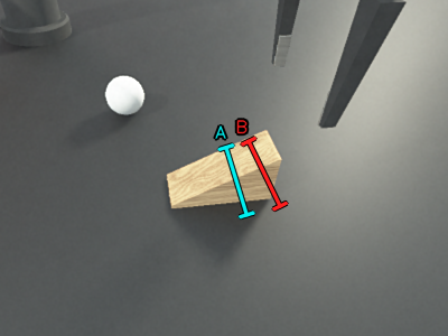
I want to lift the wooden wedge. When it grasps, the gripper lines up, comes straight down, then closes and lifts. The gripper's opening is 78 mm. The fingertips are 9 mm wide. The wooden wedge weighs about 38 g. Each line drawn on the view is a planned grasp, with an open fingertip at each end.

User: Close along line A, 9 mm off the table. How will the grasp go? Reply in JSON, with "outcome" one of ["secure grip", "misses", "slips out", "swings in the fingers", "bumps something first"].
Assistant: {"outcome": "secure grip"}
